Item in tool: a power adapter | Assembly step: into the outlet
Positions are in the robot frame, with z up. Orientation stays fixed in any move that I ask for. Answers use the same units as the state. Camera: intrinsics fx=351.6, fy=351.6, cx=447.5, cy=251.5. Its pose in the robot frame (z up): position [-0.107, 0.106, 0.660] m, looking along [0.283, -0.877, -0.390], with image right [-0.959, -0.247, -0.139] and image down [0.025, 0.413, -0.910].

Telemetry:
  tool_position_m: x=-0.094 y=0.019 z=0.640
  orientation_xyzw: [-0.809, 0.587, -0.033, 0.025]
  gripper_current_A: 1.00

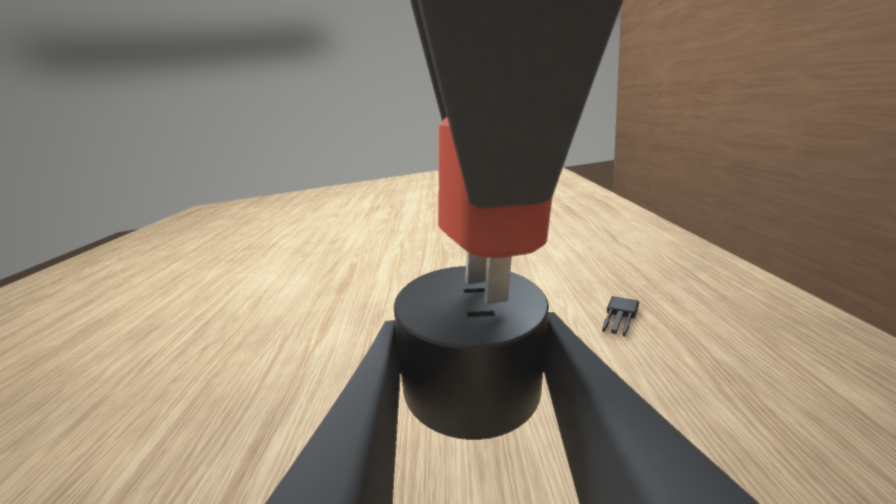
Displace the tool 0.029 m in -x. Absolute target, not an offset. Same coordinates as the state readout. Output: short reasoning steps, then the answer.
Now at x=-0.094 y=0.019 z=0.640
Move by x=-0.029 y=0.000 z=0.000
x: -0.094 - 0.029 = -0.123
y: 0.019 + 0.000 = 0.019
z: 0.640 + 0.000 = 0.640
Final answer: x=-0.123 y=0.019 z=0.640
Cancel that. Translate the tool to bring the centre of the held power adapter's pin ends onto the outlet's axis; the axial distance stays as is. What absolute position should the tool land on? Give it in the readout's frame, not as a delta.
x=-0.092 y=0.020 z=0.640
